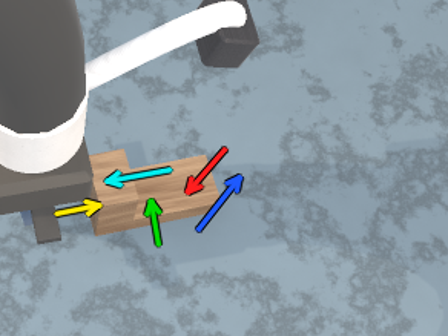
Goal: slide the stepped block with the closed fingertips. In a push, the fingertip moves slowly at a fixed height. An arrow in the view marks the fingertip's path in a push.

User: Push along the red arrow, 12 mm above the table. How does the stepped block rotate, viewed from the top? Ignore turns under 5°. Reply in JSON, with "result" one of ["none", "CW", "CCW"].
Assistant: {"result": "CW"}
